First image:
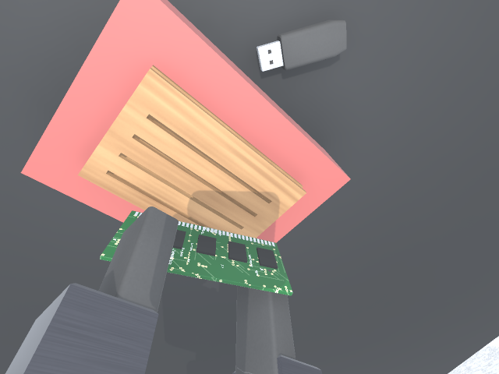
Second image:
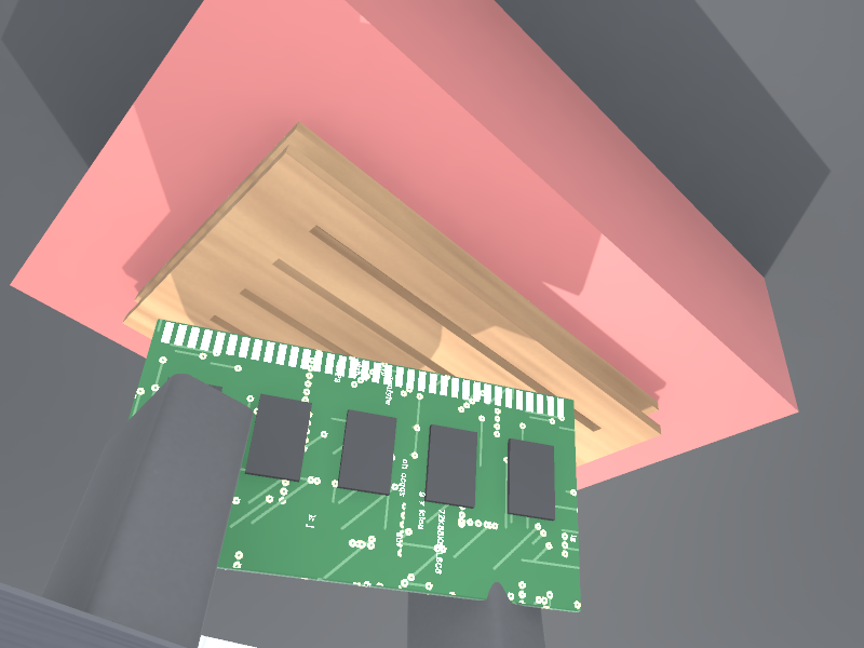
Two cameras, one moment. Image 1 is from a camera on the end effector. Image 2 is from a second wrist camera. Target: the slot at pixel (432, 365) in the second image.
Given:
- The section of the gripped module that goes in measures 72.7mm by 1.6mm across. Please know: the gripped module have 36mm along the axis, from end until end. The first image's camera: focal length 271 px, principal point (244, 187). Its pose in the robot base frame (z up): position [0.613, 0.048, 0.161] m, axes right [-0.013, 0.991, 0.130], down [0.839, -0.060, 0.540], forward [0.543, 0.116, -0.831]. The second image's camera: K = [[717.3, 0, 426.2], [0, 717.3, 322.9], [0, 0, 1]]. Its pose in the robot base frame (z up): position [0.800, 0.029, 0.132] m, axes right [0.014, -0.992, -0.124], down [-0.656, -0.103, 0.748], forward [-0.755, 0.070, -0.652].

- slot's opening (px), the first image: (188, 195)
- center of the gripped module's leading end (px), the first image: (207, 228)
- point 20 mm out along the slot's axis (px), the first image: (186, 221)
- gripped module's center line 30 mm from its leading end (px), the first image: (203, 267)
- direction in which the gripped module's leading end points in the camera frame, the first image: [-0.08, -0.36, 0.93]
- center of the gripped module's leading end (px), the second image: (378, 363)
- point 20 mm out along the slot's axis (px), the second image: (418, 454)
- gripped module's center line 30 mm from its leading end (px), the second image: (358, 541)
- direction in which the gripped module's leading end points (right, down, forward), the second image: [0.07, -0.87, 0.49]
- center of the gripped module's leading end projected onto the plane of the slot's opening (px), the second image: (388, 316)
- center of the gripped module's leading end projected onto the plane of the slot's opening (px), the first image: (206, 215)

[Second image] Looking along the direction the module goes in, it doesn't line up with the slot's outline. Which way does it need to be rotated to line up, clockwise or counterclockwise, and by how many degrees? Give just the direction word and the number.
clockwise 24

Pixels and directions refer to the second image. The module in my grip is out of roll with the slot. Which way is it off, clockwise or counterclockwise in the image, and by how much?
Counterclockwise, by 24°.

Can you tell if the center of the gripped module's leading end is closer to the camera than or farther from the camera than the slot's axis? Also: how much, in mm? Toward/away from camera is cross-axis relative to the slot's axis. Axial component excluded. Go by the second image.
closer, 11.9 mm

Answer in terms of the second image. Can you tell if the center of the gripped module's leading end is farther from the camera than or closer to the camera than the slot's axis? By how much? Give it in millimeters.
closer, 11.9 mm

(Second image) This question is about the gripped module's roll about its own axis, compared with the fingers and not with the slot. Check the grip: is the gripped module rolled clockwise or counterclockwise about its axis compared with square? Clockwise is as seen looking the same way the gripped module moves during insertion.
counterclockwise

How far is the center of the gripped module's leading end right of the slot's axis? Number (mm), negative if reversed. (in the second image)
-9.6

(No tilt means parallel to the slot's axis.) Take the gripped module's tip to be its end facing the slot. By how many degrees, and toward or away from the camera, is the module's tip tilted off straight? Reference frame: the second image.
11 degrees, toward the camera.

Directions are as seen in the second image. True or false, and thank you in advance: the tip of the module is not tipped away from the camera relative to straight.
True

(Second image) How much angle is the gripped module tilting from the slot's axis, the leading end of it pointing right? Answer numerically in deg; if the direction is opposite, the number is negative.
-4
